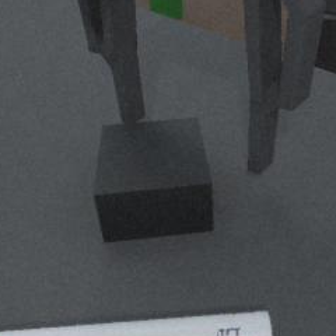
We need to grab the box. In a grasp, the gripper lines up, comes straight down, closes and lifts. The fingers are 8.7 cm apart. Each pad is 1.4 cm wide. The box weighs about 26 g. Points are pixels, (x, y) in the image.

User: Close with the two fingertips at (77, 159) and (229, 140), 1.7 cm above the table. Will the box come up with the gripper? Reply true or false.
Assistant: true
